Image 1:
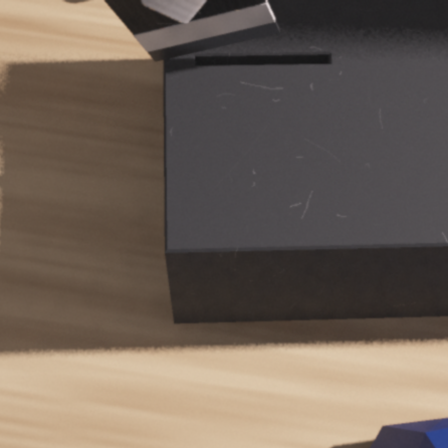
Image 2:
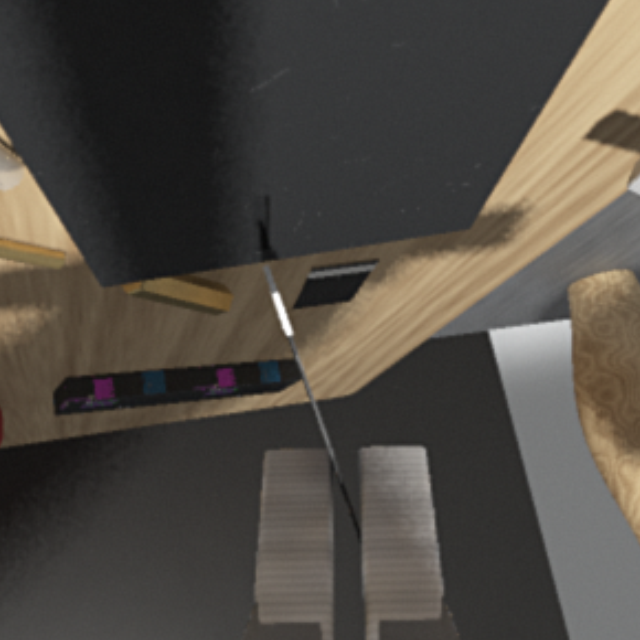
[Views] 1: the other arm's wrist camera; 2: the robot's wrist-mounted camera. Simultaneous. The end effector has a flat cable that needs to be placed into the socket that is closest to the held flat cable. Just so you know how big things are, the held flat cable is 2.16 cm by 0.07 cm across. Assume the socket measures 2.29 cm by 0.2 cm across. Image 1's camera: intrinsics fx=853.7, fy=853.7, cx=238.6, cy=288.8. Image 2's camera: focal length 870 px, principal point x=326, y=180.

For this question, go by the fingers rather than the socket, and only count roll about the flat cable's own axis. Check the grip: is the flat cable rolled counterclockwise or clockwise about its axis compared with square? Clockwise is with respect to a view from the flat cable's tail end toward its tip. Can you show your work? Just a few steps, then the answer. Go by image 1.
Across its tip, its midline runs from x=156, y=59 to x=278, y=31
Square in the fingers, that would run from x=157, y=65 to x=277, y=25
So it's rolled about 6° clockwise
So: clockwise

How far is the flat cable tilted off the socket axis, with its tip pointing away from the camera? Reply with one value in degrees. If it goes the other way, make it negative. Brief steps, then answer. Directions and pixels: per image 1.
Tip at x=216, y=45
10 mm back along its center line: x=198, y=18
If it were straight, that would be at x=216, y=5
The difference has a component of 11.0 px closer to the camera
At about 5.32 px/mm, that's 11.0 / 5.32 = 2.1 mm
Its tail end leans asin(2.1 / 10) = 12° that way, so its tip points farther from the camera
So: 12

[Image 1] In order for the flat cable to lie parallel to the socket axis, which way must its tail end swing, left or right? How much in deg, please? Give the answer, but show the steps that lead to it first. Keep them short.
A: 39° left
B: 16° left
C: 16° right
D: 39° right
Tip at x=216, y=45
10 mm back along its center line: x=198, y=18
If it were straight, that would be at x=216, y=5
The difference has a component of 17.6 px left
At about 6.49 px/mm, that's 17.6 / 6.49 = 2.7 mm
Its tail end leans asin(2.7 / 10) = 16° that way, so its tip points right
So: C

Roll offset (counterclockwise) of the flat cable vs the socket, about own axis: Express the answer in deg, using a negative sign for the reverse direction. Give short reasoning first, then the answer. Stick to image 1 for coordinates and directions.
Across its tip, its midline runs from x=156, y=59 to x=278, y=31
Matched to the socket, that would run from x=155, y=56 to x=279, y=34
So it's rolled about 3° counterclockwise
So: 3

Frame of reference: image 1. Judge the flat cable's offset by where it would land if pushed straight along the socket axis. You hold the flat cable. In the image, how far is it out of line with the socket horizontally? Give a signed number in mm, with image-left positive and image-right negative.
+7.9 mm

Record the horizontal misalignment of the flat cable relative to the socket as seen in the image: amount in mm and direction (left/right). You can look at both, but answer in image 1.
7.9 mm left
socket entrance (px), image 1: x=262, y=59
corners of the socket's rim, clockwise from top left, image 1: x=194, y=55, x=329, y=53, x=330, y=63, x=195, y=64
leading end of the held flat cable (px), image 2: x=264, y=266
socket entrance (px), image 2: x=262, y=227
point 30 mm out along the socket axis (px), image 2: x=298, y=439
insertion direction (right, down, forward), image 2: [-0.18, -0.91, 0.38]
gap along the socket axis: 3.4 mm
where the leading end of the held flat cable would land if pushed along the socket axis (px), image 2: x=261, y=245
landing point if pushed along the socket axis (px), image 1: x=216, y=58
